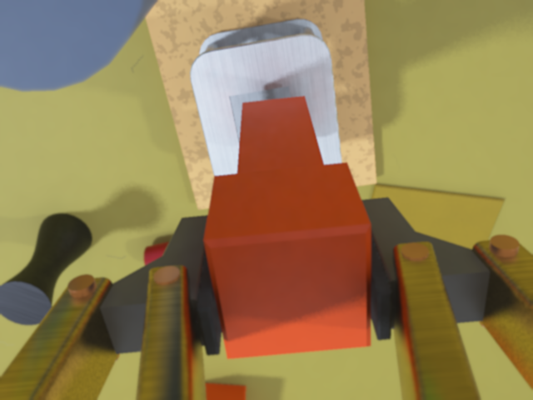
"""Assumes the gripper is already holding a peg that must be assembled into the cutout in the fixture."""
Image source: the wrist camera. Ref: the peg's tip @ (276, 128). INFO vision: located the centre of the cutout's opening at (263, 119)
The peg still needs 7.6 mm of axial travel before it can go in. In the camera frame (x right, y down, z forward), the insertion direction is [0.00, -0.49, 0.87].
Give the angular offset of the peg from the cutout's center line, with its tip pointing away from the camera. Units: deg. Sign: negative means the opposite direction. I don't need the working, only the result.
0
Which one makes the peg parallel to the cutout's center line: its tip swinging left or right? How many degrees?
Right, 1°
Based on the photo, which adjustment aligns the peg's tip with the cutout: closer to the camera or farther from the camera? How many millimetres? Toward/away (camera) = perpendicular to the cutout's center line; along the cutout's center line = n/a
Closer, 0.2 mm
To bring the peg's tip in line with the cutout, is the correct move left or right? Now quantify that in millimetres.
Left, 4.0 mm
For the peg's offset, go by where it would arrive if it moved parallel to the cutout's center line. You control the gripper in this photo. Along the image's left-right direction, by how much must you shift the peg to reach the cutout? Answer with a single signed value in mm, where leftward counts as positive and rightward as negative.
+4.0 mm
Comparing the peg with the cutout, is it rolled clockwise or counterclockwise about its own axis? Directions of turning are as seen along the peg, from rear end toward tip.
Clockwise
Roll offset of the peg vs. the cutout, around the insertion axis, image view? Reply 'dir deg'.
cw 4
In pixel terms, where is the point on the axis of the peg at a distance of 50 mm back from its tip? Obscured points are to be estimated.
(283, 204)
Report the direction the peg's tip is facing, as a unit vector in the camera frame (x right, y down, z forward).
[-0.02, -0.49, 0.87]
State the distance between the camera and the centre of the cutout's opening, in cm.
16.9 cm
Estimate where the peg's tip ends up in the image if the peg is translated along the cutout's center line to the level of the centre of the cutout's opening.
(275, 119)
